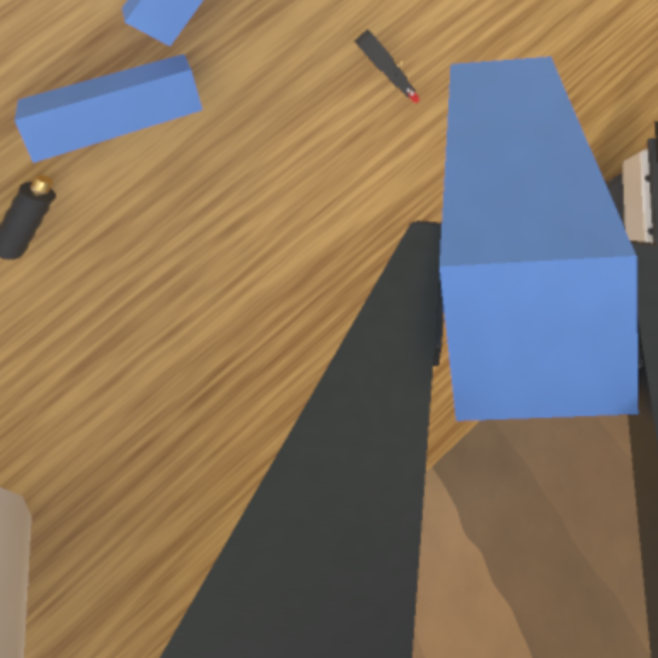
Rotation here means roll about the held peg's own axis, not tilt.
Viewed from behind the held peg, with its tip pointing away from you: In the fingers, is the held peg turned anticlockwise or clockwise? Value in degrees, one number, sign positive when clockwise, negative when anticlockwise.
-10
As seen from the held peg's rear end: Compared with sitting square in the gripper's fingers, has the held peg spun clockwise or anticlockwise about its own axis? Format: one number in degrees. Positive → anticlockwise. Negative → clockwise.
10
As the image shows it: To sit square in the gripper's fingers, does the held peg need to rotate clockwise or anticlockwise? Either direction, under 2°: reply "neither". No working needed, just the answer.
Clockwise
